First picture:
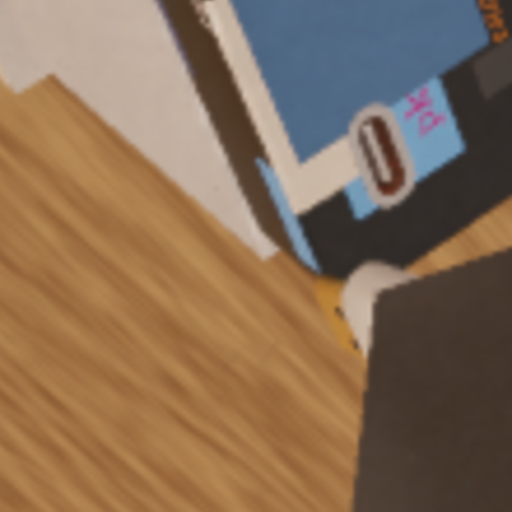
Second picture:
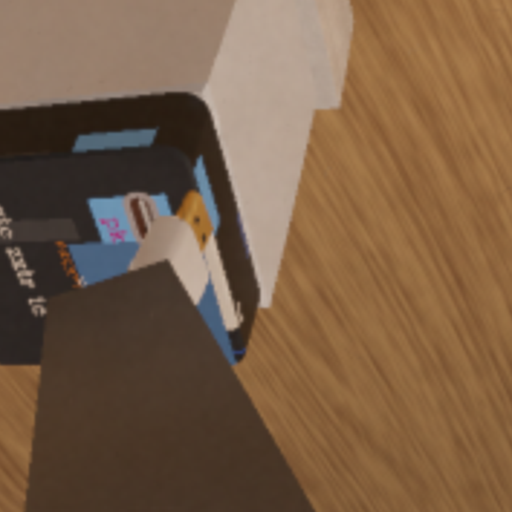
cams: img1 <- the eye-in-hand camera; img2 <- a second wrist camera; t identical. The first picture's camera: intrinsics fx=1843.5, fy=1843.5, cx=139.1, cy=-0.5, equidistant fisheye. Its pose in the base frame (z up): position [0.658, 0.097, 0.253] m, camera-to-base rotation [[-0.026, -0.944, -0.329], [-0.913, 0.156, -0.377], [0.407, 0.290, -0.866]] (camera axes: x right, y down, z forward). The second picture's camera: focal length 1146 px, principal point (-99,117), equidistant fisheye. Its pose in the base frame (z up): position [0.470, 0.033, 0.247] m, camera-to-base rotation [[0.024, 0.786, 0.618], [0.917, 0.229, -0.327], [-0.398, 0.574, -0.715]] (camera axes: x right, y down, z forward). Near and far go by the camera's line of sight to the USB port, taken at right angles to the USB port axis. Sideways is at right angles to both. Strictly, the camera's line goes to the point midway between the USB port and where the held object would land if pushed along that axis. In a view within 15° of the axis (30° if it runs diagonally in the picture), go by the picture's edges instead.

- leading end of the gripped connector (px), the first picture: (336,312)
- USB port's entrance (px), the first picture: (381,156)
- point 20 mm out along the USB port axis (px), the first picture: (504,241)
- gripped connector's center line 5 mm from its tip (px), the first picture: (369,325)
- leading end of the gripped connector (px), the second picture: (200,211)
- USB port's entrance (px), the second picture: (144,220)
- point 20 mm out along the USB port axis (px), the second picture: (108,312)
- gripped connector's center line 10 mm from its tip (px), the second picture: (174,264)
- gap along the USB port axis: 7.0 mm
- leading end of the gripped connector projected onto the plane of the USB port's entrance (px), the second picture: (210,180)
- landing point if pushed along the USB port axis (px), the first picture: (299,280)
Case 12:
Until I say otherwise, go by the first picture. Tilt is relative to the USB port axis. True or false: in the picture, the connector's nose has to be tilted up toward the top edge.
True
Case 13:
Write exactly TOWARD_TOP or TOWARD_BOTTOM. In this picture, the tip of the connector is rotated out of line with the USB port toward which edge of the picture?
TOWARD_BOTTOM
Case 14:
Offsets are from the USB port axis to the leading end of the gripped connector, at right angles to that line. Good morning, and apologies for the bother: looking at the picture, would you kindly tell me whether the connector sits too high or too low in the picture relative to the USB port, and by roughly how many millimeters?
Too low, by 13.7 mm
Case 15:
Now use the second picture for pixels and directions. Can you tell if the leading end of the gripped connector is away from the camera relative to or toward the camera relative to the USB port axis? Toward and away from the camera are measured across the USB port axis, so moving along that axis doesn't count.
toward
